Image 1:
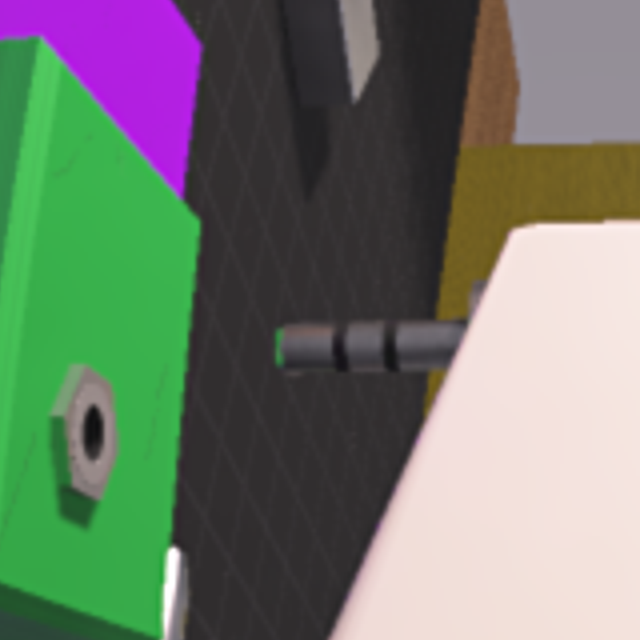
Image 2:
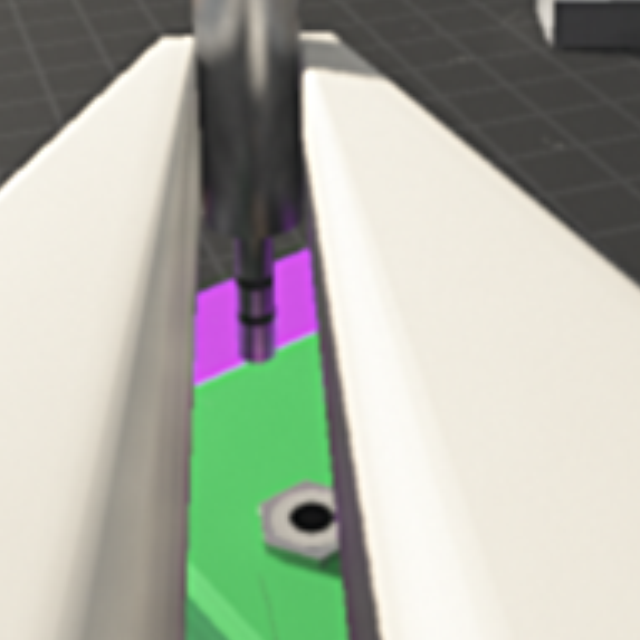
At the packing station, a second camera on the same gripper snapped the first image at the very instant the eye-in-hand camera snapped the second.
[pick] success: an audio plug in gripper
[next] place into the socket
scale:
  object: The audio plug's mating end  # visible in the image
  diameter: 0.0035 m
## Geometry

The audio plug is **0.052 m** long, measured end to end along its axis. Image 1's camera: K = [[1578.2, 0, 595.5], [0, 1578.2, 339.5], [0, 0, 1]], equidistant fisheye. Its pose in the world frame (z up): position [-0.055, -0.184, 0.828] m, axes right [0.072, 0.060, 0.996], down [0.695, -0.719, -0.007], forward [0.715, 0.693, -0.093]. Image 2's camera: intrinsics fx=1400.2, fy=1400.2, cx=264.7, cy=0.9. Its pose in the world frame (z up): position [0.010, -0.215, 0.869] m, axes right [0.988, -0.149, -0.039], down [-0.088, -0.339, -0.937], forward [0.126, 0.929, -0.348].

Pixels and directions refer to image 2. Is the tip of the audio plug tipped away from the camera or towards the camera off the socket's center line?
towards
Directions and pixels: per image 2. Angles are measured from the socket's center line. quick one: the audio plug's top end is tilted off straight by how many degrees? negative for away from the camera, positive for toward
-2.6°
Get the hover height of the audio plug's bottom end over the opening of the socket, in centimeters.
1.41 cm
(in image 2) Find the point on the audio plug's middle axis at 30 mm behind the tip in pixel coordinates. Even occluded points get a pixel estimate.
(247, 39)
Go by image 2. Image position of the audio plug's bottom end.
(257, 357)
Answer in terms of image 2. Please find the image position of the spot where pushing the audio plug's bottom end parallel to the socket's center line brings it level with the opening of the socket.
(263, 487)
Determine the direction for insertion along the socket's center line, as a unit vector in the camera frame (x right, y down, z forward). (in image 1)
[-1.00, 0.01, 0.09]
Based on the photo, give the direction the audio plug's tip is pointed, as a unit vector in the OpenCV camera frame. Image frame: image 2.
[0.03, 0.95, 0.31]
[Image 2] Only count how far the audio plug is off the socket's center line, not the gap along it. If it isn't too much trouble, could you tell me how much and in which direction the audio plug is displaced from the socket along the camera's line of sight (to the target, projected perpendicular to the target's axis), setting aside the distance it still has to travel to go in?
4.3 mm away from the camera
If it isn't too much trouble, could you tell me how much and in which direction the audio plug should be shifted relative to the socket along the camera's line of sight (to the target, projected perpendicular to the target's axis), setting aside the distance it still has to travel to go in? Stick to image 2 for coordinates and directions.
4.3 mm toward the camera
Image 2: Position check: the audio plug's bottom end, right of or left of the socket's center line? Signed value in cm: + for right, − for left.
-0.43
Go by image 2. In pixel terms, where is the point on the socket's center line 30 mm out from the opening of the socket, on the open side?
(302, 222)
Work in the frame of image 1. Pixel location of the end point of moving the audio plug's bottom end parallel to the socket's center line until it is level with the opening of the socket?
(95, 349)
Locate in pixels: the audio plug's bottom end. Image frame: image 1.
(279, 348)
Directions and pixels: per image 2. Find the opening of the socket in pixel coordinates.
(311, 517)
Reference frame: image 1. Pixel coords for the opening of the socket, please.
(92, 433)
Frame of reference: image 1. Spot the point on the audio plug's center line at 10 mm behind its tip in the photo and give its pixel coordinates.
(419, 345)
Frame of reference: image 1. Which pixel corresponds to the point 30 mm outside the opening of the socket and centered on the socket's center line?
(501, 436)
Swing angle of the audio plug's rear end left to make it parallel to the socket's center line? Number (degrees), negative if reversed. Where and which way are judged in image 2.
0.8
